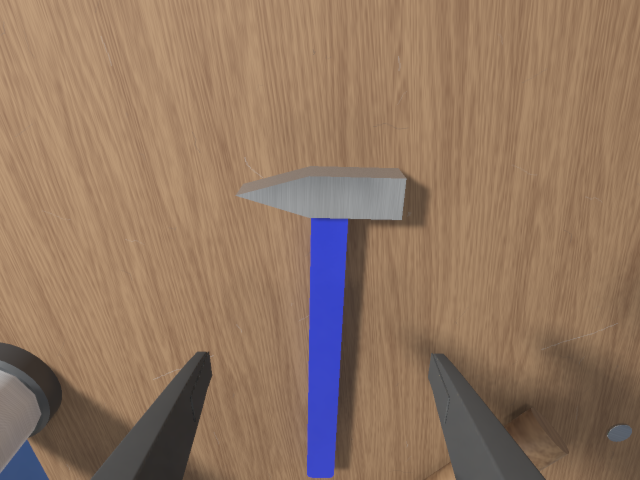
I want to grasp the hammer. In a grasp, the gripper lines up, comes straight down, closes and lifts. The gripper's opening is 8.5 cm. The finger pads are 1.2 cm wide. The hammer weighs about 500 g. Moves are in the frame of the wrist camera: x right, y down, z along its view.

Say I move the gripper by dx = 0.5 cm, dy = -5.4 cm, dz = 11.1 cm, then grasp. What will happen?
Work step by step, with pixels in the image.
Open fingertips: (264, 231) and (391, 232)
Their height above the table: 1.2 cm
Way in: clear.
The fingers overlap it by 0.8 cm from their tips.
Width at the pads: 2.3 cm
Once gripped, the pads press on it head-on.
Weight: about 500 g
Center of mass: (333, 219), 1.0 cm horizontally from the middle of where it's gripped
The pads can hold that.
Answer: It's held firmly, and lifts cleanly.

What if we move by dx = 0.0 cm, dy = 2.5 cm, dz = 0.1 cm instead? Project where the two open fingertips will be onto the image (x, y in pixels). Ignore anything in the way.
(211, 425) and (428, 427)

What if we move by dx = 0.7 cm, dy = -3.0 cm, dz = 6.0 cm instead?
(254, 273) and (412, 275)

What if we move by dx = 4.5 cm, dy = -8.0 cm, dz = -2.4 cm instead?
(328, 142) and (586, 143)

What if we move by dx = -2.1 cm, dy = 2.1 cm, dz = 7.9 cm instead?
(210, 357) and (356, 358)
